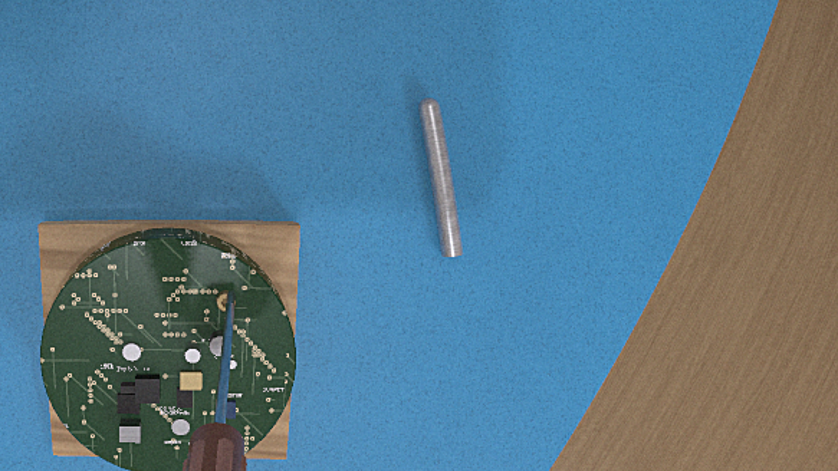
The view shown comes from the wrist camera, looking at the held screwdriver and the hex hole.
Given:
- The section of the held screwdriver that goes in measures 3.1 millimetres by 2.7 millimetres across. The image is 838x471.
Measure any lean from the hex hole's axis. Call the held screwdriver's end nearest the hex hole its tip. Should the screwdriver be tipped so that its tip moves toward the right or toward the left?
Its tip should move toward the left.

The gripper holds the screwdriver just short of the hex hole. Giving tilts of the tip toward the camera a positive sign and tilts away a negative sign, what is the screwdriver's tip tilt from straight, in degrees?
+9°

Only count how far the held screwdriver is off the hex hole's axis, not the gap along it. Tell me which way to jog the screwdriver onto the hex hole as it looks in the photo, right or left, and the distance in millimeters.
Left, 2.2 millimeters

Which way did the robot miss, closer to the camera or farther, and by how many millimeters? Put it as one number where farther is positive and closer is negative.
-3.9 mm
